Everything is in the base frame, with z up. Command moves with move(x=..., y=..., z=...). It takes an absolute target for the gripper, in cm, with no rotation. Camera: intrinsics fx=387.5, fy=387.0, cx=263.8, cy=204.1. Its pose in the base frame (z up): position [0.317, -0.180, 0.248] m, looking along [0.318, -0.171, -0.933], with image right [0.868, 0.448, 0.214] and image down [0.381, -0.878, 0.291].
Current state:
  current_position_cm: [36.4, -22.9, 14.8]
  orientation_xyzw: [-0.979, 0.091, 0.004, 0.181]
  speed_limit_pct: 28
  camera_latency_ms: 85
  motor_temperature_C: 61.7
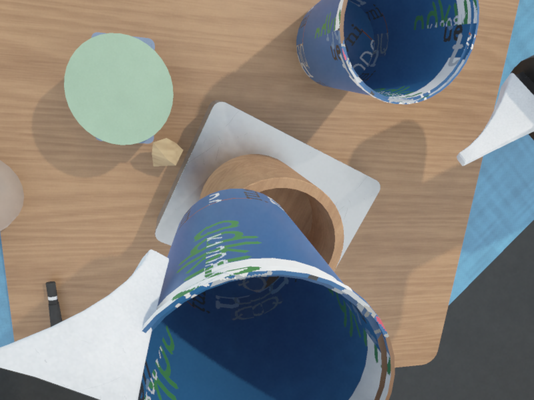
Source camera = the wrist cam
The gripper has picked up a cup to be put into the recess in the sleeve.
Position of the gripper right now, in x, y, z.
[36.4, -22.9, 14.8]
